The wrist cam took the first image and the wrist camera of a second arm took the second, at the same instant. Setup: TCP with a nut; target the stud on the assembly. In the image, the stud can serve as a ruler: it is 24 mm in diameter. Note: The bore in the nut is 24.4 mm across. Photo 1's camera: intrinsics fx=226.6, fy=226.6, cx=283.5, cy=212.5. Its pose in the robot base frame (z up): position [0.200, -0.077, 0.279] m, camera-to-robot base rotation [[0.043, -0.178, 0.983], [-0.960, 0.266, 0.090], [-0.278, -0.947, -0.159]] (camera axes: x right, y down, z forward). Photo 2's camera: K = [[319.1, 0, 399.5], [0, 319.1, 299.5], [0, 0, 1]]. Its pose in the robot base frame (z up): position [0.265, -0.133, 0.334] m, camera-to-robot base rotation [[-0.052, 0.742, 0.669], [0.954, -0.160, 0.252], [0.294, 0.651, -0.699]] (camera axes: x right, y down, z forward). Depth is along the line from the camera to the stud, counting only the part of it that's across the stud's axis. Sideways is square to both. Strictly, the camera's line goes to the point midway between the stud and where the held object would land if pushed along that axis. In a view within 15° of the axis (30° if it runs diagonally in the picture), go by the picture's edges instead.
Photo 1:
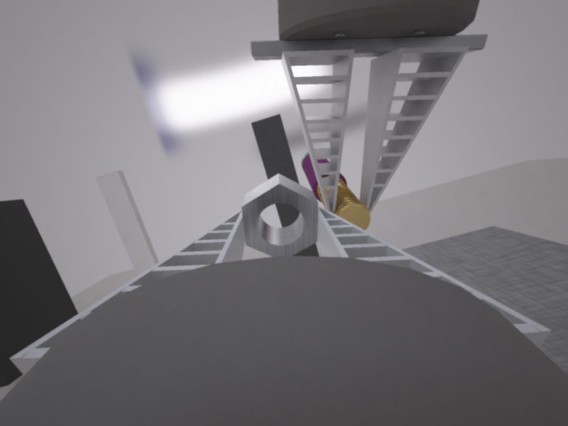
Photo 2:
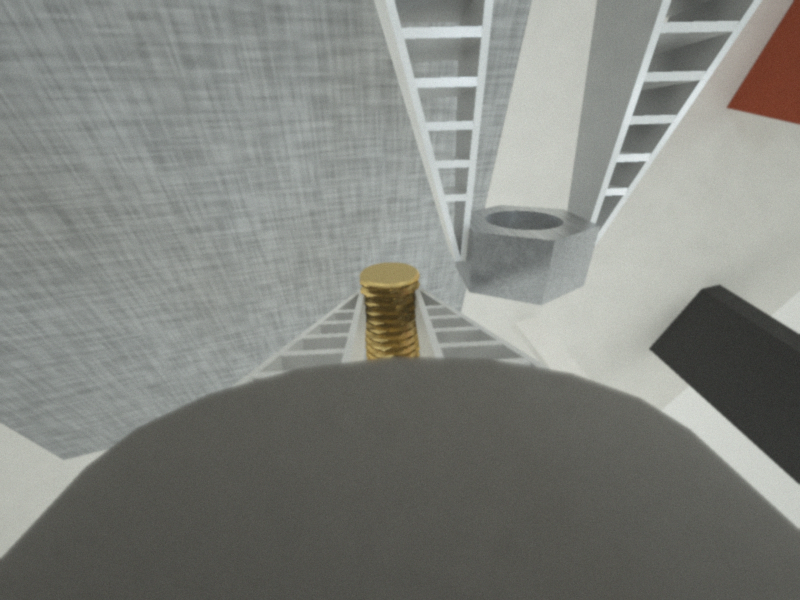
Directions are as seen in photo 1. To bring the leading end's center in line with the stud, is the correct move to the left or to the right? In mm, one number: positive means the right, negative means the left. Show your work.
Leading end at (280, 209), stud at (352, 221)
Gap along the axis ≈ 0.7 mm
Pushed straight on, it lands at (279, 209)
Its miss has a component of 63.5 px to the left
Scale that way ≈ 1.64 px/mm
Offset = 63.5 / 1.64 = 38.7 mm
Answer: 38.7
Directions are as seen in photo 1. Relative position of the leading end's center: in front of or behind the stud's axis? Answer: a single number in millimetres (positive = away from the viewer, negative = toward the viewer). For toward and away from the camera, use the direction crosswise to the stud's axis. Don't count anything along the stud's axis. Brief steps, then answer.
Photo 1: leading end at (280, 209), stud at (352, 221)
Photo 2: leading end at (514, 275), stud at (389, 272)
Let g be the gap along the axis, d the offset away from photo 1's camera, and s the offset to the right in photo 1
s ≈ -38.6 mm
In photo 1 it looks -28.1 mm out along the axis: 0.54 g + 0.82 d + 0.2 s = -28.1
In photo 2 it looks -3.3 mm out along the axis: 0.93 g + 0.35 d - 0.13 s = -3.3
Solving: g = 0.5 mm, d = -25.2 mm
Answer: -25.2
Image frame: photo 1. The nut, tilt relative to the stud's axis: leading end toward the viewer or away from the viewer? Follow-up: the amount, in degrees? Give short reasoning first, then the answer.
If it were straight, the nut would be seen about 24° from end-on
It's seen about 23° from end-on
Its rear end leans 24 - 23 = 1° toward the viewer, so its leading end points away from the viewer
Answer: 1° away
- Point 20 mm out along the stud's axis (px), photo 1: (363, 238)
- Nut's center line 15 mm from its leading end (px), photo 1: (280, 220)
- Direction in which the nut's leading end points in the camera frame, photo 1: [-0.04, -0.40, 0.91]
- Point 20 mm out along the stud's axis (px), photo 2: (386, 220)
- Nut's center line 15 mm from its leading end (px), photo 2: (520, 235)
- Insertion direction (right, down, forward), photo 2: [0.03, 0.89, 0.46]
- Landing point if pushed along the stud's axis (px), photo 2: (514, 277)
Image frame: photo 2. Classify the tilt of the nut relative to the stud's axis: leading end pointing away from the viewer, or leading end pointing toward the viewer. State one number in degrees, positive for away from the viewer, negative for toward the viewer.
1
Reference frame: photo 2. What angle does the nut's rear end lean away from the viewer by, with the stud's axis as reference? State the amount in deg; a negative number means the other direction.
-1
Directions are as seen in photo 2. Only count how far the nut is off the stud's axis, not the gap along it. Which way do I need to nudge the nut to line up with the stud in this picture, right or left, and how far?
Left, 46.2 mm
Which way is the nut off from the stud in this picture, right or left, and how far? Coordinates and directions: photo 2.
Right, 46.2 mm
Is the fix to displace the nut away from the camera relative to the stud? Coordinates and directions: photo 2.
Yes
